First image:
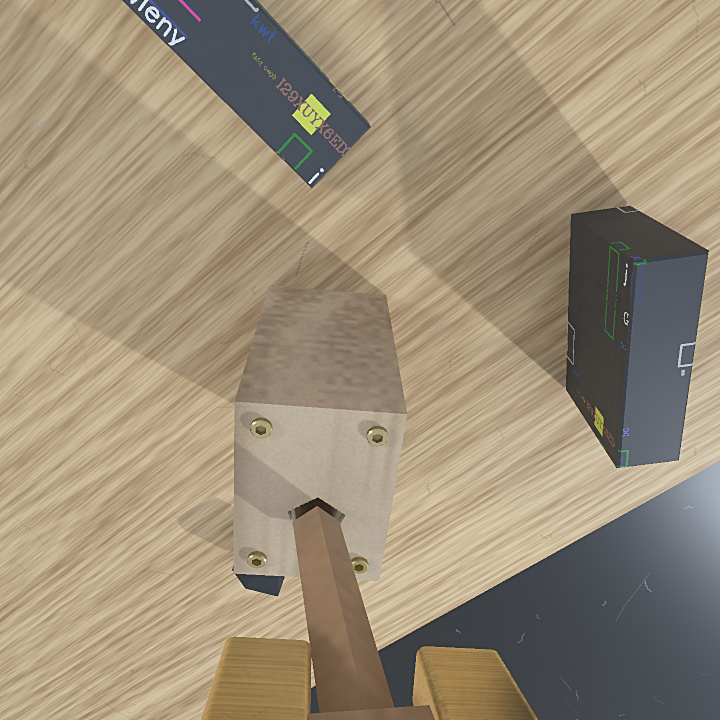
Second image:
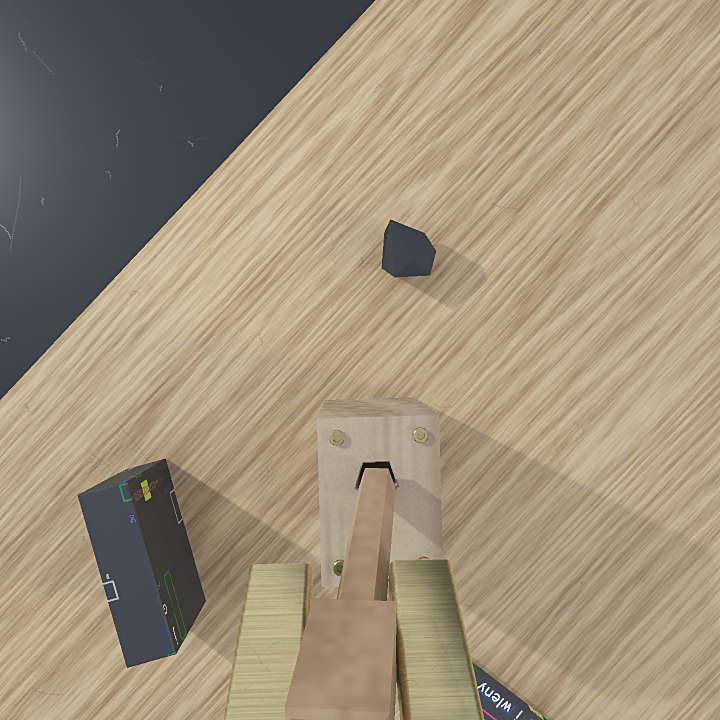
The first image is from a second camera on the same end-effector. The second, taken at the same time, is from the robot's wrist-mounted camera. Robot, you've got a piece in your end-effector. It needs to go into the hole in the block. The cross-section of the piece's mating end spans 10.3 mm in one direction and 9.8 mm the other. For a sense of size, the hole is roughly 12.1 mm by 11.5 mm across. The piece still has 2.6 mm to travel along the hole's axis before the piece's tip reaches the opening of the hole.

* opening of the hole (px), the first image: [315, 520]
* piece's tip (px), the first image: [315, 528]
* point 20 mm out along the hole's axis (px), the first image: [312, 593]
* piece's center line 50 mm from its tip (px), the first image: [353, 705]
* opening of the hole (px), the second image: [376, 480]
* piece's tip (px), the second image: [377, 482]
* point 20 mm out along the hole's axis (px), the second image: [380, 497]
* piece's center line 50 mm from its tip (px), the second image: [359, 602]
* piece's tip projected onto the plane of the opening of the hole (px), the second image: [376, 480]
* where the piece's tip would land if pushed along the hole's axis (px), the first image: [315, 520]
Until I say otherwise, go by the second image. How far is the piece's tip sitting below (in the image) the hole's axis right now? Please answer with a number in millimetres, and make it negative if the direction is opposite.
0.0
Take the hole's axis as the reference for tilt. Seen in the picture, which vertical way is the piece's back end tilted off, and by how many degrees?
Down, 16°
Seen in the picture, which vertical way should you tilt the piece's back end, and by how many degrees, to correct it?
Up, 16°
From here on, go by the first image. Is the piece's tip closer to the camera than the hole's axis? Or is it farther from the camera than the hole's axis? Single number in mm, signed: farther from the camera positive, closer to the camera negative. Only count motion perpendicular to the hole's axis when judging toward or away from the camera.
0.0
